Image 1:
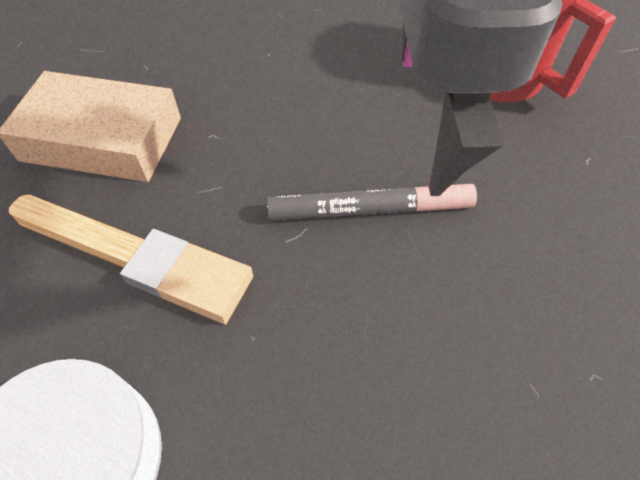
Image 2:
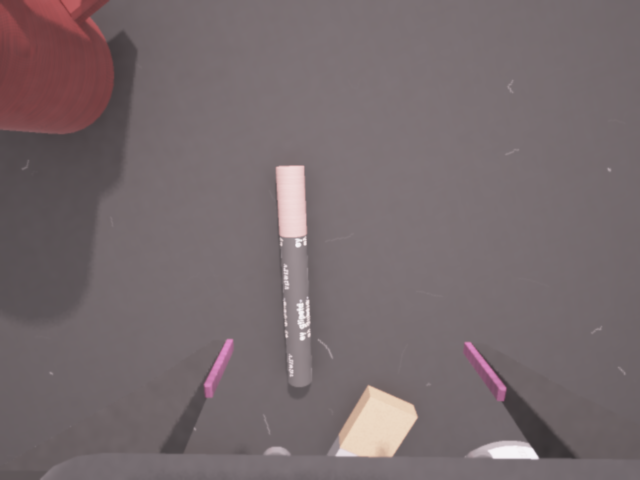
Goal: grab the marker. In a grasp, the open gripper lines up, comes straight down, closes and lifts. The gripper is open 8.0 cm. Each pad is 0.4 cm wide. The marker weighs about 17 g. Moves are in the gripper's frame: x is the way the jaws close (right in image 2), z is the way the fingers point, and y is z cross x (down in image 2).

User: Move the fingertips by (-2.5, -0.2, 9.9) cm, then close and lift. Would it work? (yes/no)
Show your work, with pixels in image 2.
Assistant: Open fingertips: (232, 257) and (361, 259)
Their height above the table: 0.7 cm
Way in: clear.
The fingers overlap it by 0.9 cm from their tips.
Width at the pads: 1.5 cm
Once gripped, the pads press on it head-on.
Weight: about 17 g
Center of mass: (295, 280), 1.4 cm horizontally from the middle of where it's gripped
The pads can hold that.
Answer: yes

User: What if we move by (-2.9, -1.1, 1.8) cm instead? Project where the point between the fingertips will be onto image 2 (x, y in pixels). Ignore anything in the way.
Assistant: (271, 296)

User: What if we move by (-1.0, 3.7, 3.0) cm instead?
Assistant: (318, 384)

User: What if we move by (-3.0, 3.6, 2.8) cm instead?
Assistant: (274, 385)
